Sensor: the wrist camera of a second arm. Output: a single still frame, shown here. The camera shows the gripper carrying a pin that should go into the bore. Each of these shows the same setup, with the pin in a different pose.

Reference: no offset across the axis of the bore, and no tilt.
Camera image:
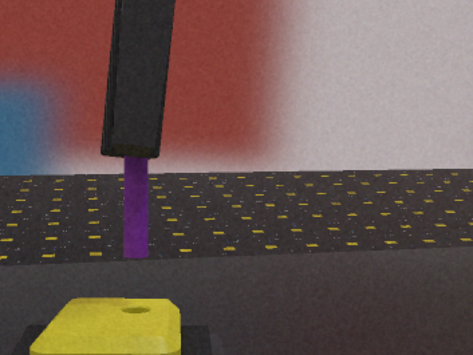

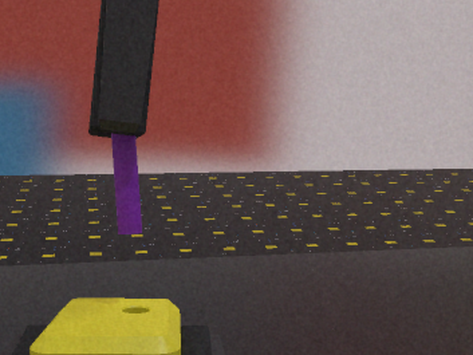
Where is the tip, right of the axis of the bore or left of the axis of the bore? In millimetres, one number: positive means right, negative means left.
-1.2

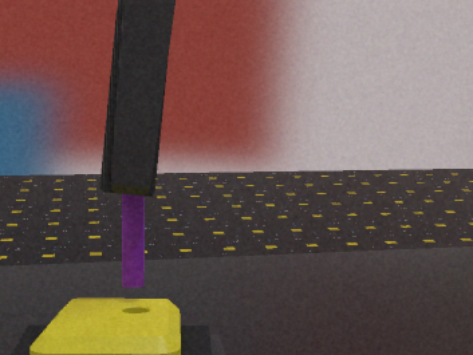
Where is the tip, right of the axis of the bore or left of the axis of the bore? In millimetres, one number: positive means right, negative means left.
-0.6

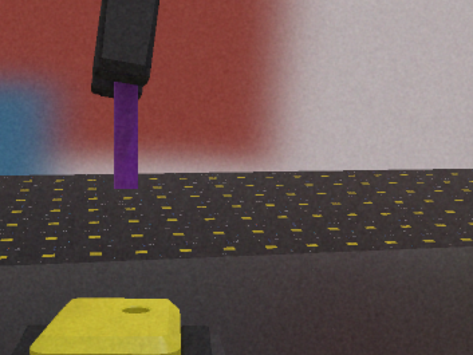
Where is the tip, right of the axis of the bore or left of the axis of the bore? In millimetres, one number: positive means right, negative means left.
-2.1
